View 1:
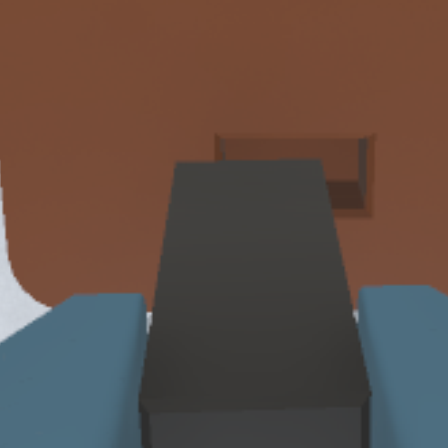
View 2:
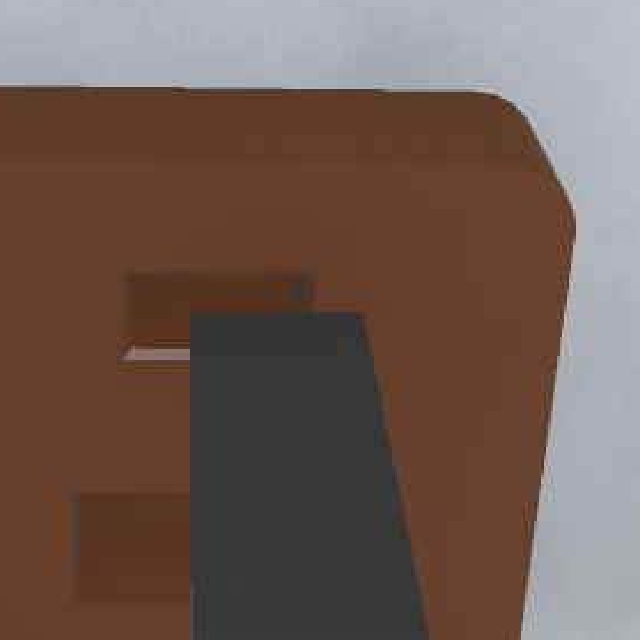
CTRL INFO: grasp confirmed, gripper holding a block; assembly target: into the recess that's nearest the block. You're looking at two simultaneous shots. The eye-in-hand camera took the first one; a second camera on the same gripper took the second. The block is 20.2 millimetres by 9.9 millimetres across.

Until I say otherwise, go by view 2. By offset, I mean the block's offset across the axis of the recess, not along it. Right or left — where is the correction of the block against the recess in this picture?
Left
